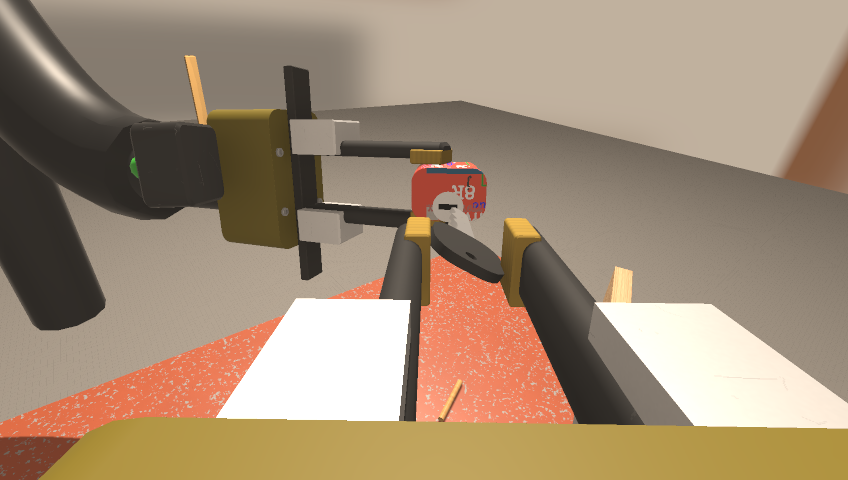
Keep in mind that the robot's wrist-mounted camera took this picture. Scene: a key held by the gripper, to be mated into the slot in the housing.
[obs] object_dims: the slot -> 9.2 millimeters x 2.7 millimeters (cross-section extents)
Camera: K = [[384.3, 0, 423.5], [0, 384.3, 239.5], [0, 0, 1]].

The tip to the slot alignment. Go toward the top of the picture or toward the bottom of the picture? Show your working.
Tip at (456, 211), slot at (447, 207)
Gap along the axis ≈ 17.9 mm
Pushed straight in, it lands at (454, 203)
Its miss has a component of 3.2 px toward the top of the picture
Scale that way ≈ 2.05 px/mm
Offset = 3.2 / 2.05 = 1.6 mm
So: Down
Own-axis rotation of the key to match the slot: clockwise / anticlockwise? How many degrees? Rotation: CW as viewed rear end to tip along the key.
29° anticlockwise
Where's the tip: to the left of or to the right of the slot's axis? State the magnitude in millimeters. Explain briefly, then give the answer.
Tip at (456, 211), slot at (447, 207)
Gap along the axis ≈ 17.9 mm
Pushed straight in, it lands at (454, 203)
Its miss has a component of 6.9 px to the right
Scale that way ≈ 2.09 px/mm
Offset = 6.9 / 2.09 = 3.3 mm
So: 3.3 mm right
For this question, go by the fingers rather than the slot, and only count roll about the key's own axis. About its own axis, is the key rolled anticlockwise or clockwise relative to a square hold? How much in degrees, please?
29° clockwise
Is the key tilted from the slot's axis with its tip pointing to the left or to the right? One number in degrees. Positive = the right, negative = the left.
-1
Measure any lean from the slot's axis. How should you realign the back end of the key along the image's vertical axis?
Tilt it up
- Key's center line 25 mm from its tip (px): (461, 229)
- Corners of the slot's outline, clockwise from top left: (438, 204), (457, 204), (457, 209), (438, 209)
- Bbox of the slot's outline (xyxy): [438, 204, 457, 209]
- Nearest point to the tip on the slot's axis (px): (449, 214)
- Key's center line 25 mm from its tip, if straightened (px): (460, 224)
